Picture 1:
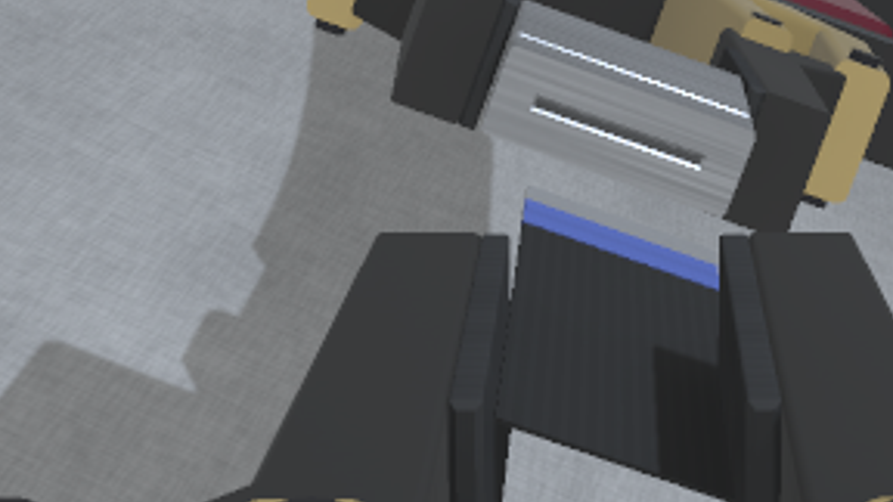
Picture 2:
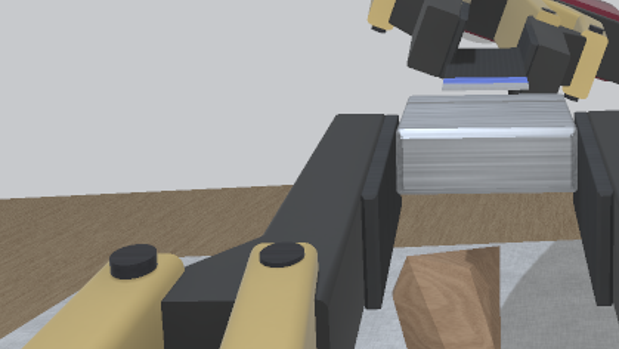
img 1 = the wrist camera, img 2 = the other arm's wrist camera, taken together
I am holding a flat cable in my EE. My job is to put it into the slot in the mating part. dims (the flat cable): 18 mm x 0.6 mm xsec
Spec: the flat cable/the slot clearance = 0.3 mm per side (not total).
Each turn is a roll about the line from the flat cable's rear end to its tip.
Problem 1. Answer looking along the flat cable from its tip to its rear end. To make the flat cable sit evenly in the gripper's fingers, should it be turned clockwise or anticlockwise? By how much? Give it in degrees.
Clockwise, 20 degrees
